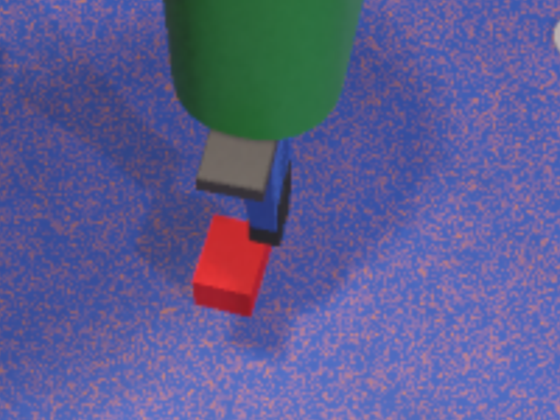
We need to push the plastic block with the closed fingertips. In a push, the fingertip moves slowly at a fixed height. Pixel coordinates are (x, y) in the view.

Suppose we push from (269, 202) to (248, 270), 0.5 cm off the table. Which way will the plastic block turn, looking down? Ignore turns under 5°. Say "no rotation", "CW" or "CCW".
CW

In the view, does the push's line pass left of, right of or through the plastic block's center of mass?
Right of it

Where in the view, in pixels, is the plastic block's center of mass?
(232, 266)

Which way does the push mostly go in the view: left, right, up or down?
down
